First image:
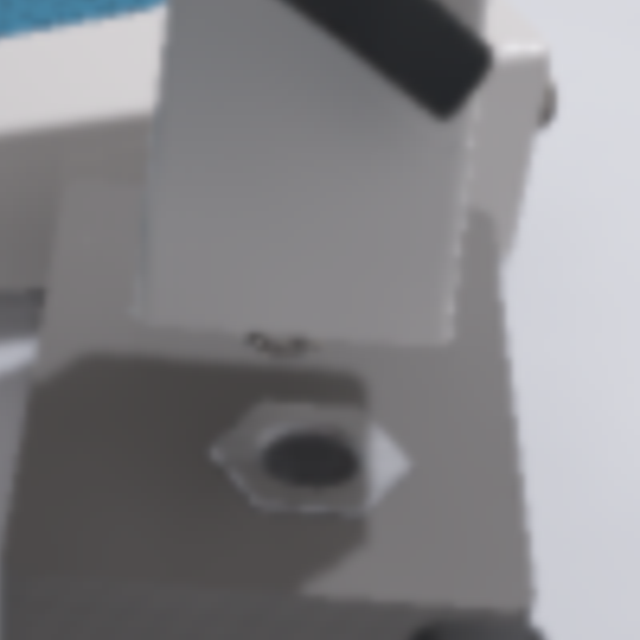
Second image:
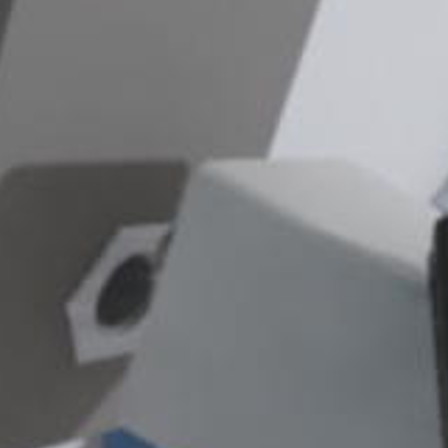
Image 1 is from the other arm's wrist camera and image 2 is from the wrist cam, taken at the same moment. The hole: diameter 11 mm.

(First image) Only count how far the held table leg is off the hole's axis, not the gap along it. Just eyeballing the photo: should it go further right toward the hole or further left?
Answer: It should go further right.
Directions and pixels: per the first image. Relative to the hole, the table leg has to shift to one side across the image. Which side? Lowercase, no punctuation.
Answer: right
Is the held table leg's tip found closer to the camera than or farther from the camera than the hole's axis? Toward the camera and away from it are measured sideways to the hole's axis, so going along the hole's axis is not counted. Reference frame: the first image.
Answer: Farther
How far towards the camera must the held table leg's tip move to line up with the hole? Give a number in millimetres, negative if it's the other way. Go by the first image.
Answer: 10.6
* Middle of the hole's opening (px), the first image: (310, 453)
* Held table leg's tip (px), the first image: (283, 336)
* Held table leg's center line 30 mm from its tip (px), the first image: (312, 80)
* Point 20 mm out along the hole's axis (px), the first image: (330, 295)
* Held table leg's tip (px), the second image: (177, 248)
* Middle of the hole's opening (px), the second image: (129, 294)
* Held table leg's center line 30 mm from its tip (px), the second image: (368, 359)
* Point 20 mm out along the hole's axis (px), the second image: (241, 363)
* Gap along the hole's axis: 8.0 mm
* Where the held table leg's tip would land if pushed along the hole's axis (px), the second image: (132, 222)
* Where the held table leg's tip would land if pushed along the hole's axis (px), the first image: (276, 396)
